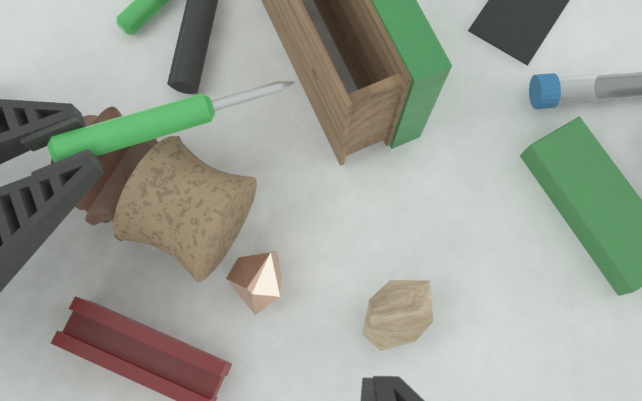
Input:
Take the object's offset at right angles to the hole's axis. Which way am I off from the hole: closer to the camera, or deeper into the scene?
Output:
Closer to the camera.

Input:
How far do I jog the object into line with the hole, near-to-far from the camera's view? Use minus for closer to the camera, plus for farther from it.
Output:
+6.6 mm

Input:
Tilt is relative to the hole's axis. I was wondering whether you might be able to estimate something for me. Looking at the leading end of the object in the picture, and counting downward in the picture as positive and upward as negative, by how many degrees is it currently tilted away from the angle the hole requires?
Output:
+6°

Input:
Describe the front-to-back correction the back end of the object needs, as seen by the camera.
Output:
Leaning away from the camera
